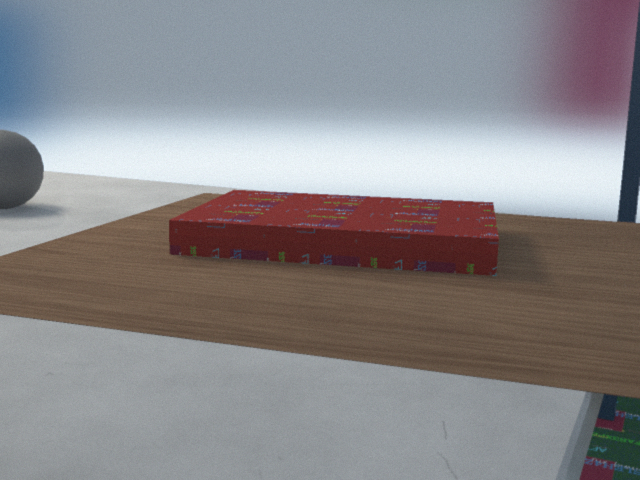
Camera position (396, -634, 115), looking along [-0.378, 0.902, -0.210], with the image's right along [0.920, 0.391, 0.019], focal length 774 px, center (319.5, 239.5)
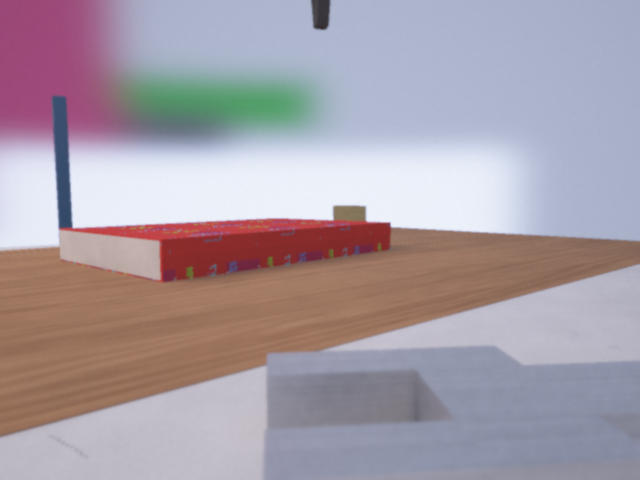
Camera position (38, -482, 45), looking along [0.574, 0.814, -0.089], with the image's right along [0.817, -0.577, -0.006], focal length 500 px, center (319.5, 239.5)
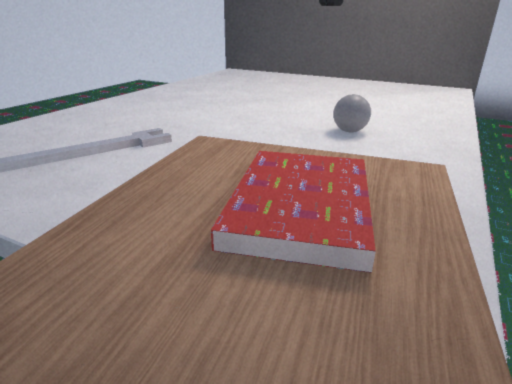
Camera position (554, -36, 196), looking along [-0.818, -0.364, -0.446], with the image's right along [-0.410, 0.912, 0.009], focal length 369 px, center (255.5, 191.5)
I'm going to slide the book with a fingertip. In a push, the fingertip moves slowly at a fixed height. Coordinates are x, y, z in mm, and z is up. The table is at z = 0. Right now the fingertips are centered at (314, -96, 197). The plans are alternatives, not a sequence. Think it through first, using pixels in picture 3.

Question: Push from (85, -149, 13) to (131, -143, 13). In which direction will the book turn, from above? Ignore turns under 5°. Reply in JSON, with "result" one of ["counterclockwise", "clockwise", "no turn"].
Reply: Center of mass: (301, 196)
Path: (320, 157) to (314, 170)
Looking along the push, its line passes 2 mm left of the center of mass.
That leaves almost no lever to turn it.
Answer: {"result": "no turn"}

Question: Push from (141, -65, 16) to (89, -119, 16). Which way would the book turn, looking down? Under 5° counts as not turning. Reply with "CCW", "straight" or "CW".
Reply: Center of mass: (301, 196)
Path: (377, 182) to (341, 160)
Looking along the push, its line passes 96 mm right of the center of mass.
Pushing on the right turns it counterclockwise.
Answer: CCW

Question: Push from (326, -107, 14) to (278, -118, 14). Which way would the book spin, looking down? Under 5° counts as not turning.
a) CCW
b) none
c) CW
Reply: Center of mass: (301, 196)
Path: (290, 263) to (295, 230)
Looking along the push, its line passes 1 mm right of the center of mass.
That leaves almost no lever to turn it.
Answer: b

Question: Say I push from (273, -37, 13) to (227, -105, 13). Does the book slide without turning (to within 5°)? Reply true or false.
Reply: Center of mass: (301, 196)
Path: (388, 250) to (324, 209)
The line of the push goes through the center of mass.
The fingertip meets that side 46° from head-on, so it slides along it, and the force ends up left of the center of mass.
That turns it clockwise.
Answer: false

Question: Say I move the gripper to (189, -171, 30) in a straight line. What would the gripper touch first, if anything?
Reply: Path of the gripper's tip: (330, 5) to (277, 170)
Height above the table: 197 mm to 30 mm
Nothing is in the way.
Answer: Nothing
